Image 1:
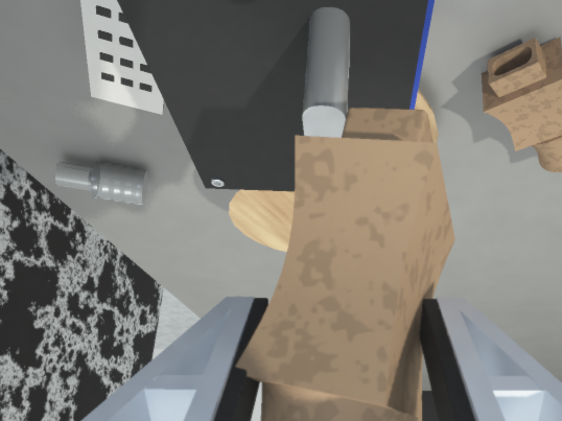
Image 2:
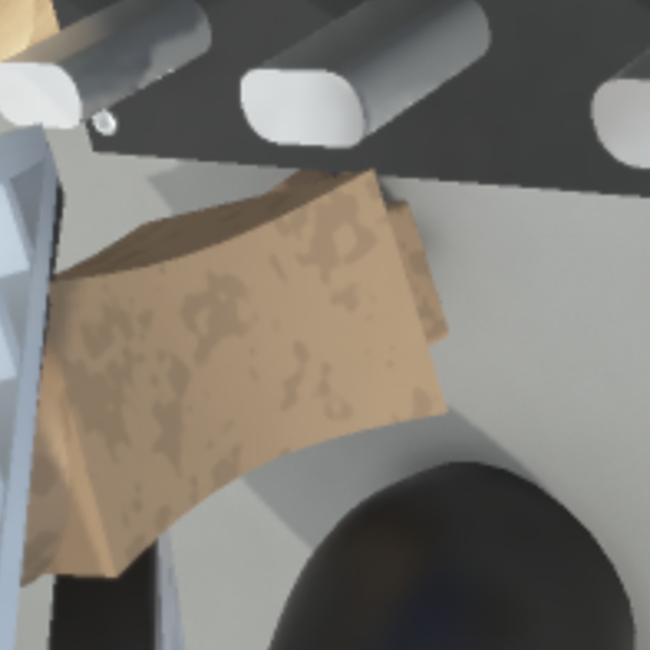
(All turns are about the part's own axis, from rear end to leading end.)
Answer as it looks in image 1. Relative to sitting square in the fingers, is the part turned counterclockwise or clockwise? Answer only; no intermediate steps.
Counterclockwise
